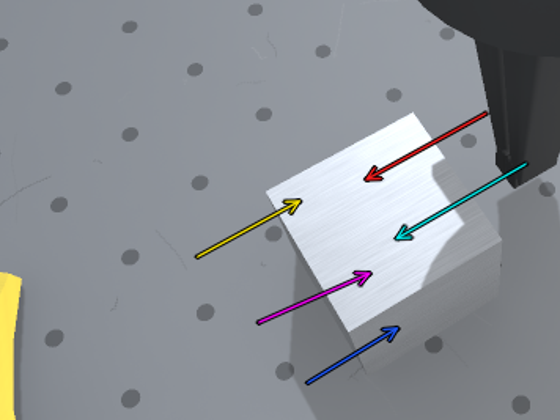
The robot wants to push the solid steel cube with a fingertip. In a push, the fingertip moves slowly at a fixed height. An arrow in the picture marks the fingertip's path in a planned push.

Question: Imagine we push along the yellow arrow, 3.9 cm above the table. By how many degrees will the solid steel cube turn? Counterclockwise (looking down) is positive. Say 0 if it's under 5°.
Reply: -17
